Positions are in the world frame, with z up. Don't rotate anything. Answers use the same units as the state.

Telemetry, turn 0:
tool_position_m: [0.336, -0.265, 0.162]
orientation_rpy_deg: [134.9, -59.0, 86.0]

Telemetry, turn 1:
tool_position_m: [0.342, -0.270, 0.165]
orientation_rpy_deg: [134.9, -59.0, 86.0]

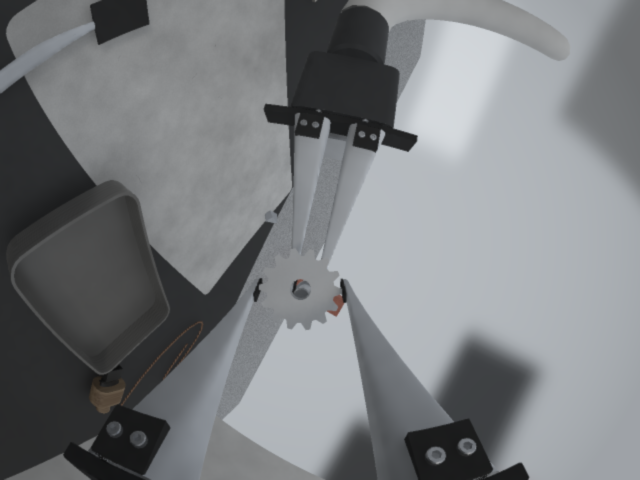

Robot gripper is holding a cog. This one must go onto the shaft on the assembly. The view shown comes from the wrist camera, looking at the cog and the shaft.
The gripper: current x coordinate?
0.342 m

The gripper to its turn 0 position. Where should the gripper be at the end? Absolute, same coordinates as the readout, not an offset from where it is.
[0.336, -0.265, 0.162]

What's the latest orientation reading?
[134.9, -59.0, 86.0]
